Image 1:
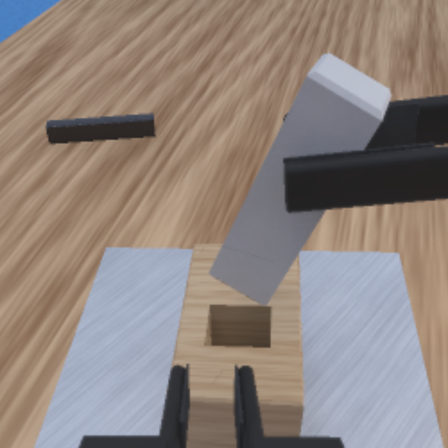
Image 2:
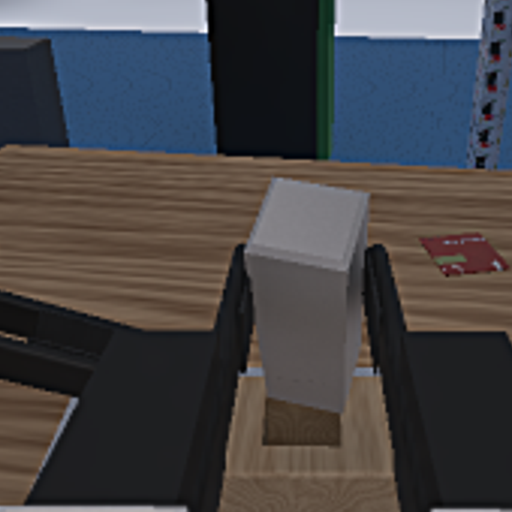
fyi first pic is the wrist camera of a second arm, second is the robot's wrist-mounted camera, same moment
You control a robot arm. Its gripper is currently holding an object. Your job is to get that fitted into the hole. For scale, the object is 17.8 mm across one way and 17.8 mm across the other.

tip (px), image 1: (244, 276)
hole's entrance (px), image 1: (238, 325)
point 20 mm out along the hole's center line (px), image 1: (239, 267)
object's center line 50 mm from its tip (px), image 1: (340, 105)
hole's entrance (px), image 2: (302, 419)
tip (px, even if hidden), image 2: (315, 374)
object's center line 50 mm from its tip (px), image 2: (309, 237)
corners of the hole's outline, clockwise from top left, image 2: (266, 395), (339, 395), (342, 446), (261, 446)
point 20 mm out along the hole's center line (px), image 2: (301, 353)
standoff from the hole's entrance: 15.0 mm
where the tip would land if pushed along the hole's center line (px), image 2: (314, 423)
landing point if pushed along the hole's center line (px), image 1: (243, 318)
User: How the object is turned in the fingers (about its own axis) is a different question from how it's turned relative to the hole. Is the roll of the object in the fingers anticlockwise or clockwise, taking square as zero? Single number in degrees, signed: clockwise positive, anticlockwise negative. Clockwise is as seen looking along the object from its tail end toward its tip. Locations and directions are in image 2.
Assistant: +14
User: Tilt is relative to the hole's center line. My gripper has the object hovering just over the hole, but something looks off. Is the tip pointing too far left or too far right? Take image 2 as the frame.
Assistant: Too far right.
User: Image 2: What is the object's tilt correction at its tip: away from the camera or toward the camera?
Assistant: The tip needs 24° toward the camera.
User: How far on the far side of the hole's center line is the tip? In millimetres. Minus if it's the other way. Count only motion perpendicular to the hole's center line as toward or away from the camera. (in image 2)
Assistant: -1.3
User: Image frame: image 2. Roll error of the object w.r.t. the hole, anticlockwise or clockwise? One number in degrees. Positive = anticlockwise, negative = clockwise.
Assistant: -15
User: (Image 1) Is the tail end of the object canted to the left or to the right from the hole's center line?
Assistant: right
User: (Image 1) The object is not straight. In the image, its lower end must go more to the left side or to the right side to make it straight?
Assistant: right
